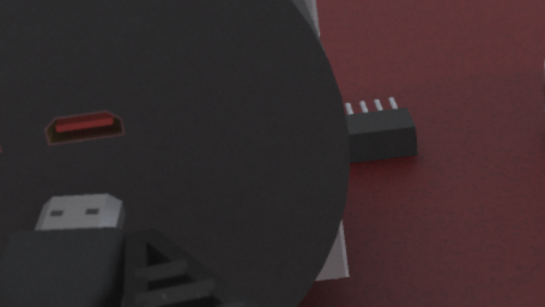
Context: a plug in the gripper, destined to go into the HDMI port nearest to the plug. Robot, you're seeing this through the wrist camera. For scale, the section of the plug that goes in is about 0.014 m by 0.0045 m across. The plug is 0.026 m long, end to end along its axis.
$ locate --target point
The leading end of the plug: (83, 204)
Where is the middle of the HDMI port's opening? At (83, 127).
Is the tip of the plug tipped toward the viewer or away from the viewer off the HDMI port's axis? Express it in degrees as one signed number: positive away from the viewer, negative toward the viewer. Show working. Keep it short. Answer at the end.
If it were straight, the plug would be seen about 36° from end-on
It's seen about 45° from end-on
Its tail end leans 45 - 36 = 9° away from the viewer, so its tip points toward the viewer
=> -9

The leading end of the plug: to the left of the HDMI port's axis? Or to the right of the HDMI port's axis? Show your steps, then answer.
Tip at (83, 204), HDMI port at (83, 127)
Gap along the axis ≈ 23.1 mm
Pushed straight in, it lands at (94, 133)
Its miss has a component of 11.7 px to the right
Scale that way ≈ 5.12 px/mm
Offset = 11.7 / 5.12 = 2.3 mm
=> right

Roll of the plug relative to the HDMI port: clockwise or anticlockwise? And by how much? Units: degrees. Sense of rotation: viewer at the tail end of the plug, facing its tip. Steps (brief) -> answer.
Across its tip, its midline runs from (44, 206) to (122, 202)
Matched to the HDMI port, that would run from (44, 205) to (123, 203)
So it's rolled about 1° anticlockwise
=> 1 degree anticlockwise

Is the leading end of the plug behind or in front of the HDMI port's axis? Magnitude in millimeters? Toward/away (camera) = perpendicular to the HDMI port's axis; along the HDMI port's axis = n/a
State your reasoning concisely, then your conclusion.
Tip at (83, 204), HDMI port at (83, 127)
Gap along the axis ≈ 23.1 mm
Pushed straight in, it lands at (94, 133)
Its miss has a component of 4.3 px away from the viewer
Scale that way ≈ 4.48 px/mm
Offset = 4.3 / 4.48 = 1.0 mm
=> 1.0 mm behind

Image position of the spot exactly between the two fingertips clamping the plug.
(62, 261)

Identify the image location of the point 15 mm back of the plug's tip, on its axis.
(62, 273)

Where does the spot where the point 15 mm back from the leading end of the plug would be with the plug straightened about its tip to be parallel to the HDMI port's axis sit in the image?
(74, 263)

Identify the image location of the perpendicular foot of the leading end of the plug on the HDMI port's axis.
(70, 197)
